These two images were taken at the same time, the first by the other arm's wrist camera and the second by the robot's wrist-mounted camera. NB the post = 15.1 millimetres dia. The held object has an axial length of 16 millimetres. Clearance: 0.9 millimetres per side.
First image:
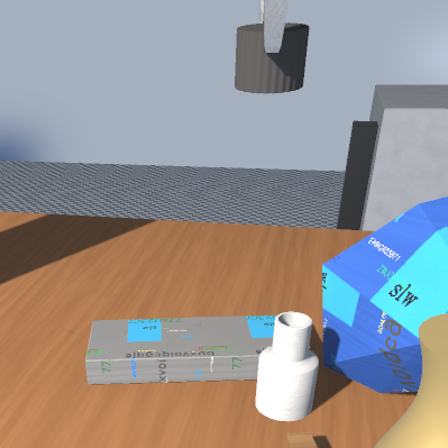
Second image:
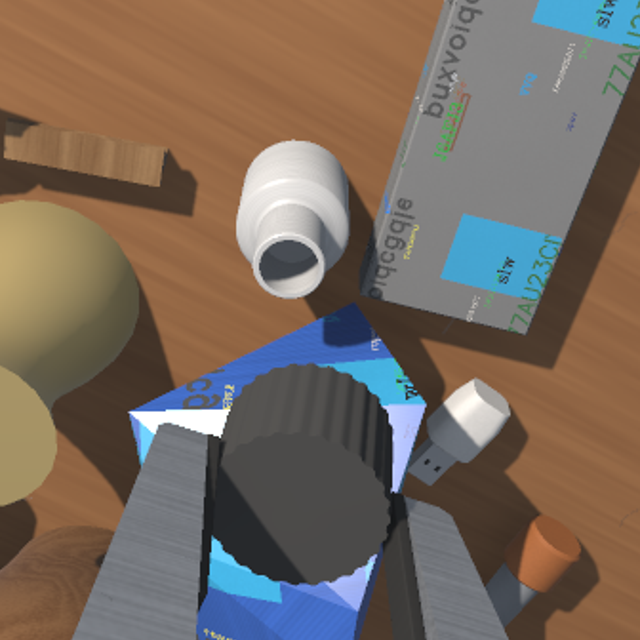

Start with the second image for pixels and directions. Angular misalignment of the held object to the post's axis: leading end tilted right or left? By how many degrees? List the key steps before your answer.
Leading end at (308, 436)
10 mm back along its center line: (301, 481)
If it were straight, that would be at (306, 483)
The difference has a component of 5.7 px left
At about 8.18 px/mm, that's 5.7 / 8.18 = 0.7 mm
Its tail end leans asin(0.7 / 10) = 4° that way, so its leading end points right
Answer: Right, 4 degrees
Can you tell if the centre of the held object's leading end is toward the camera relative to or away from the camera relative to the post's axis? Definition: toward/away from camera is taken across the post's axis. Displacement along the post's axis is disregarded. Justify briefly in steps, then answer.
The second image: leading end at (308, 436), post at (289, 267)
The first image: leading end at (268, 86), post at (293, 319)
Let g be the gap along the axis, d the offset away from the second image's camera, and s the offset to the right in the second image
s ≈ 5.0 mm
In the second image it looks 21.8 mm out along the axis: 0.44 g + 0.9 d - 0.02 s = 21.8
In the first image it looks 74.2 mm out along the axis: 0.89 g + 0.19 d + 0.41 s = 74.2
Solving: g = 84.7 mm, d = -17.1 mm
Answer: Toward
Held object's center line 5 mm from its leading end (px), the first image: (269, 68)
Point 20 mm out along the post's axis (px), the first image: (299, 273)
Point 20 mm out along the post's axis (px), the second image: (284, 312)
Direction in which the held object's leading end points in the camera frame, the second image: [0.13, -0.43, 0.89]
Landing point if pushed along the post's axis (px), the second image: (318, 194)
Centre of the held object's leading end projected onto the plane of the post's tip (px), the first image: (251, 318)
